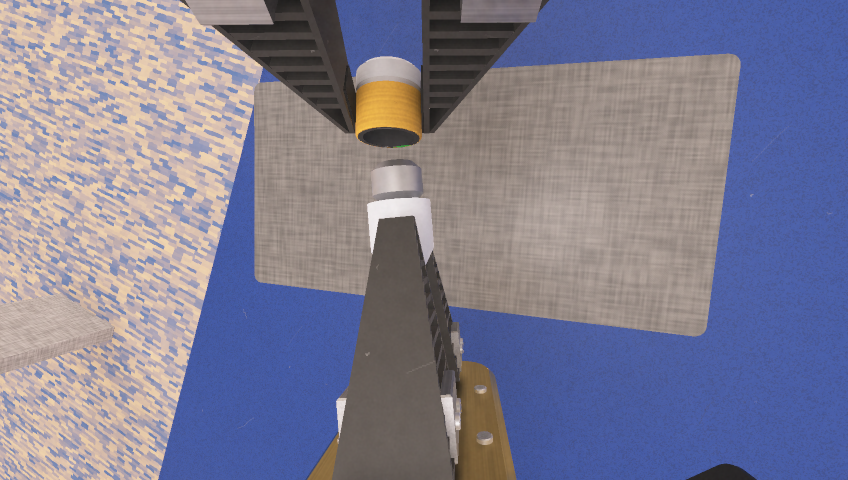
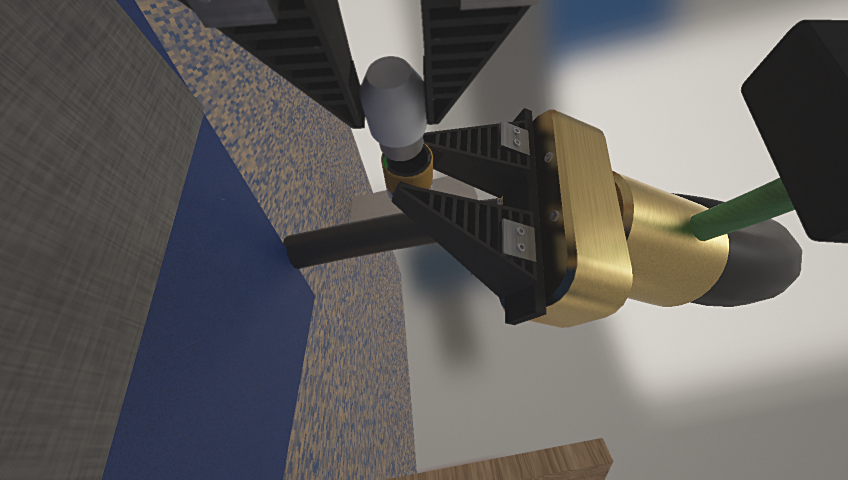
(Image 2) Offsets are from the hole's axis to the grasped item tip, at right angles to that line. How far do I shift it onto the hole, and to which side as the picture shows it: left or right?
1.6 mm to the right
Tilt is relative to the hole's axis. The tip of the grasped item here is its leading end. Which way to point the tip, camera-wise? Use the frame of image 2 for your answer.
Toward the camera.
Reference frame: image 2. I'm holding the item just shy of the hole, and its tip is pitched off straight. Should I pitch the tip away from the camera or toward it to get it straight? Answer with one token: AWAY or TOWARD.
TOWARD
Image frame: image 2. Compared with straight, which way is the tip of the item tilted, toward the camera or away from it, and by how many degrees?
Away from the camera, 4°
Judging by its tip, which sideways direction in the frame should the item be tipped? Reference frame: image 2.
Left
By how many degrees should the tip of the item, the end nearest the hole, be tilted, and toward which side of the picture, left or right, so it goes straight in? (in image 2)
3° to the left
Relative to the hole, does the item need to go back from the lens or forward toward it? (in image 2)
Back from the lens, 2.0 mm.
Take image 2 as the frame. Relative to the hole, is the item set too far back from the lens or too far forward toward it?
Too far forward toward the lens, 2.0 mm.
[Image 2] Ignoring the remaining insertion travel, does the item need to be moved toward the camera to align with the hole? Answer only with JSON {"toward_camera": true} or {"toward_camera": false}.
{"toward_camera": false}
